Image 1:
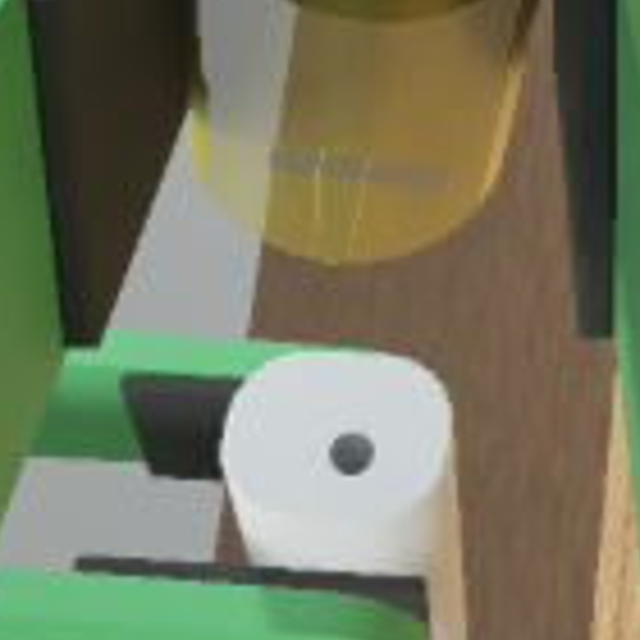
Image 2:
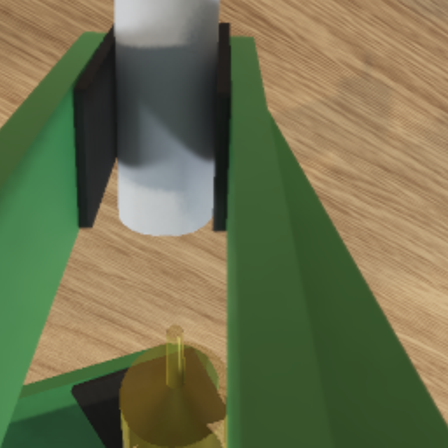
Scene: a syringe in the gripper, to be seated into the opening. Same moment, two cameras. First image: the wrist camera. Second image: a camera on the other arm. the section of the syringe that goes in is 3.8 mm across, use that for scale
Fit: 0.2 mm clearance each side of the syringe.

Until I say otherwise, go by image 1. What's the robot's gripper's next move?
Tilt the syringe's rear end 8° left, pivoting on its leading end. Shift the syringe 1.1 mm left and 2.9 mm toward the camera. Then guide it straight in.
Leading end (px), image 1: [333, 248]
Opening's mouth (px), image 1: [351, 453]
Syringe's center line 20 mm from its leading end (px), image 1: [351, 95]
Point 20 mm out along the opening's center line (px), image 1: [333, 342]
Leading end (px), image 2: [174, 331]
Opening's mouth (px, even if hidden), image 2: [158, 196]
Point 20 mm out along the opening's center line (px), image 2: [158, 291]
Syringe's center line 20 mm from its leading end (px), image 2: [176, 400]
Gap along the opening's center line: 29.2 mm
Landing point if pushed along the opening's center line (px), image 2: [175, 196]
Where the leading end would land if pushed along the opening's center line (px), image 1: [359, 420]
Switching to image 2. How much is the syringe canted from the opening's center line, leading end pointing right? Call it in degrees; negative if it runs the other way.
-2
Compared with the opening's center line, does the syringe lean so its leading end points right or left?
Left
